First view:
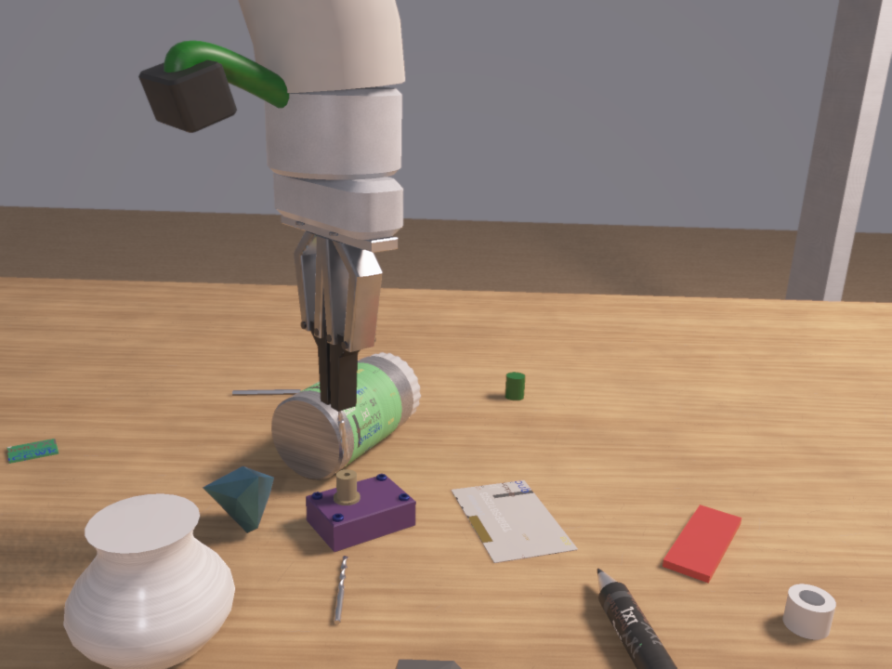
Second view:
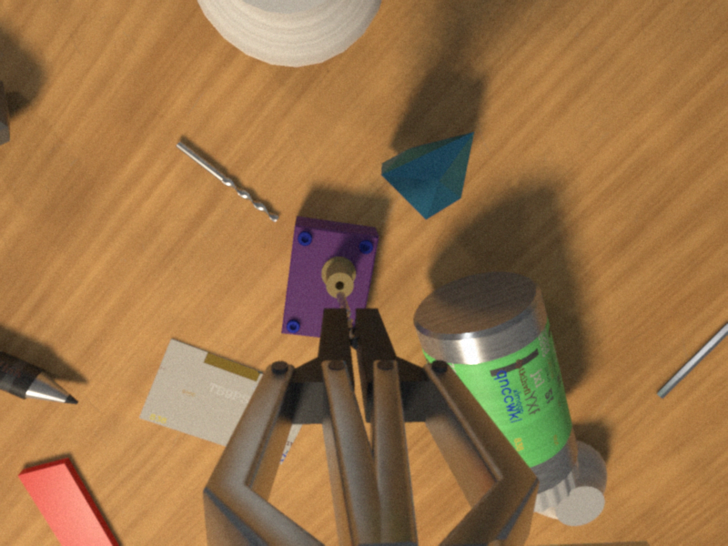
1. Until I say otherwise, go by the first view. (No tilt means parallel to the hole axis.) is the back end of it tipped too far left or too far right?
left
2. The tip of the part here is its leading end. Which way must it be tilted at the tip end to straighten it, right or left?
left
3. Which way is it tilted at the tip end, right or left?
right
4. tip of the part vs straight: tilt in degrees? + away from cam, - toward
+2°
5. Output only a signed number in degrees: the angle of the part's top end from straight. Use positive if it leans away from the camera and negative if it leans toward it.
-2
